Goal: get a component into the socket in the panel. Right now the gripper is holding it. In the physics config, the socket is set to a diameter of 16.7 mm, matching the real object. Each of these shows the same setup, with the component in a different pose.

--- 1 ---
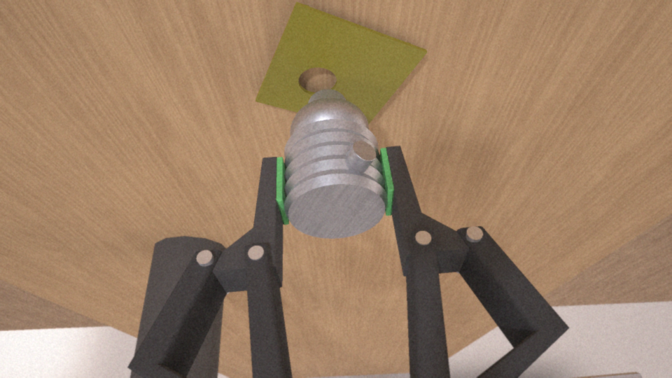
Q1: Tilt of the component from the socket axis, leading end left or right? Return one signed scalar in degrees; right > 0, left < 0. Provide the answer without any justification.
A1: -2
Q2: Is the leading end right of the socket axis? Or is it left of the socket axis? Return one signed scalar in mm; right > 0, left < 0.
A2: 4
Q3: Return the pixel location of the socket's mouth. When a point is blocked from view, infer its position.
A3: (317, 81)
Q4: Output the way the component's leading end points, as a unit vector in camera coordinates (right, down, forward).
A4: [-0.07, -0.80, 0.60]

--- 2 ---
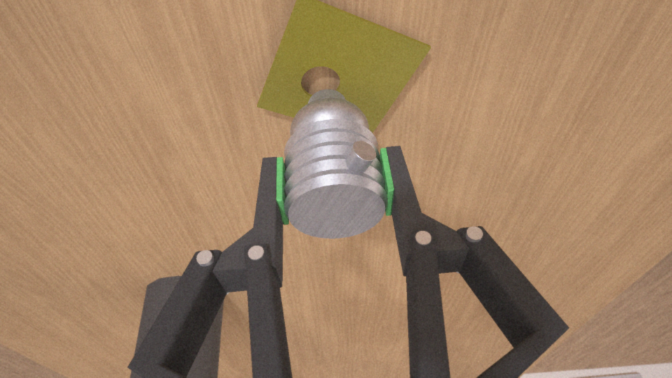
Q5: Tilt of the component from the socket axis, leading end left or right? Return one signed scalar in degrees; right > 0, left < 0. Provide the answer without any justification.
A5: 0
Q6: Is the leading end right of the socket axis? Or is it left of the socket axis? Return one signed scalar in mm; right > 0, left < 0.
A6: 2
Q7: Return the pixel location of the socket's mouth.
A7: (320, 83)
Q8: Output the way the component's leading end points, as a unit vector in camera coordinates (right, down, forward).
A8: [-0.07, -0.80, 0.60]

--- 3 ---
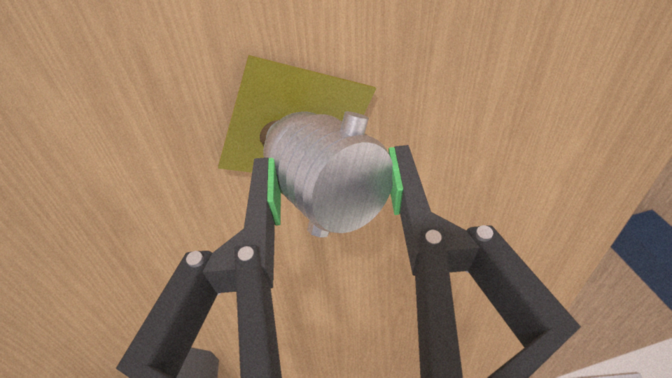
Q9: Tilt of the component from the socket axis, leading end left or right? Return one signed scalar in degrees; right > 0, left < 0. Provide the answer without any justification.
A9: -18
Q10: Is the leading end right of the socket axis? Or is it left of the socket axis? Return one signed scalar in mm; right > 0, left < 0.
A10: 1
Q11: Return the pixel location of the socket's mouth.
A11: (278, 135)
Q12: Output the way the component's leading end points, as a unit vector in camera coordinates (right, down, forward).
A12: [-0.53, -0.41, 0.74]

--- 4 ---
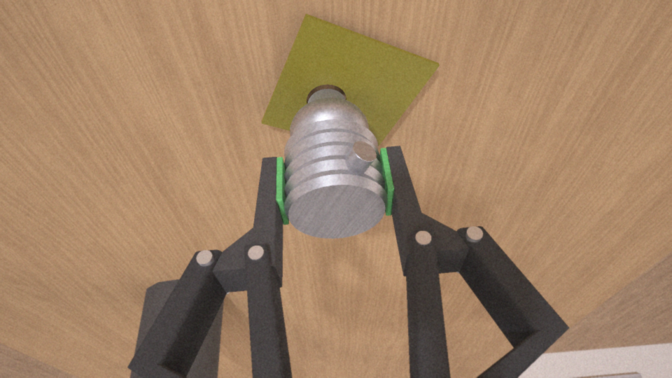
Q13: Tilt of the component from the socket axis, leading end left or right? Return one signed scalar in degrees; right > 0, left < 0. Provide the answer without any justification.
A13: 0
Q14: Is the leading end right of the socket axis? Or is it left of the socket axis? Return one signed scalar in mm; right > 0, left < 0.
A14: 0
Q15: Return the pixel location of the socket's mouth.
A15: (326, 100)
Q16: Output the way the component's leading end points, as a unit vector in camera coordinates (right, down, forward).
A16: [-0.08, -0.80, 0.59]

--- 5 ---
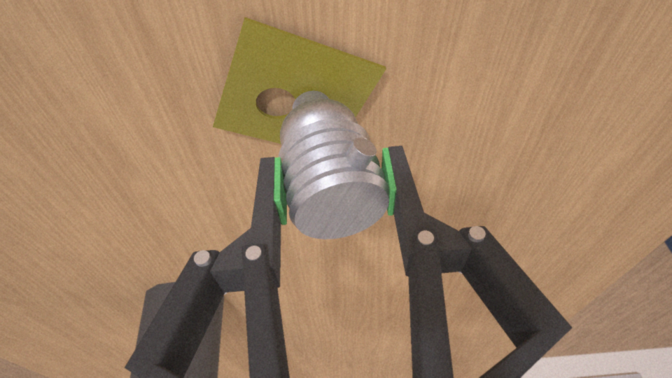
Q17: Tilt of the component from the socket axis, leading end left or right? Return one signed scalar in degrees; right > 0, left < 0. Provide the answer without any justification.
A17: -9
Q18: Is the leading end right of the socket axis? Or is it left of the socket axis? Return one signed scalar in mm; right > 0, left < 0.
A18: 14
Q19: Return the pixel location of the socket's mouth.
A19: (276, 103)
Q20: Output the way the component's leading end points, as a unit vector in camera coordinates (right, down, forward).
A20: [-0.23, -0.77, 0.59]

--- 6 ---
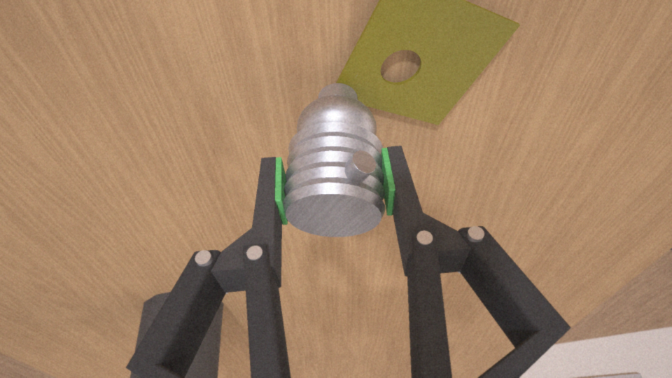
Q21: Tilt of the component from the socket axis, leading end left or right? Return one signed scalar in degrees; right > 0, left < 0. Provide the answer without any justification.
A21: 11
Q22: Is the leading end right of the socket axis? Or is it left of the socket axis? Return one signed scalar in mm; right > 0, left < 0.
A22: -27
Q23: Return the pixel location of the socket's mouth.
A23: (400, 68)
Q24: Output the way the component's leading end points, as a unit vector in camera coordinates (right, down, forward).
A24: [0.03, -0.86, 0.51]

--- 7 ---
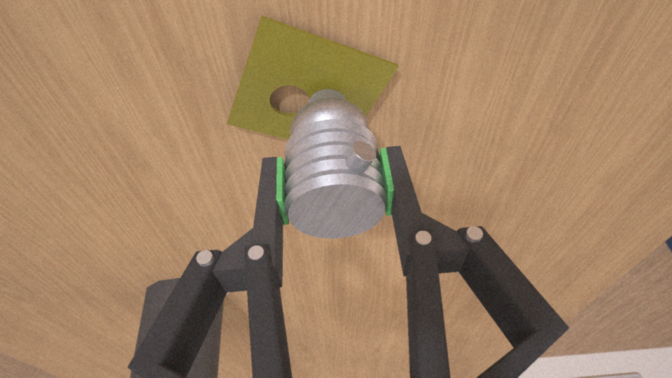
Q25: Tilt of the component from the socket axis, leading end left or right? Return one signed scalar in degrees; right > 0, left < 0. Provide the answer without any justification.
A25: 0
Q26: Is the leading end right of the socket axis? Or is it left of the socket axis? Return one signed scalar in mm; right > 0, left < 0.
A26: 16
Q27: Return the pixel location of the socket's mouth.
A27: (289, 101)
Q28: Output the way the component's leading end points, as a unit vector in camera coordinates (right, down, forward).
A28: [-0.07, -0.80, 0.60]
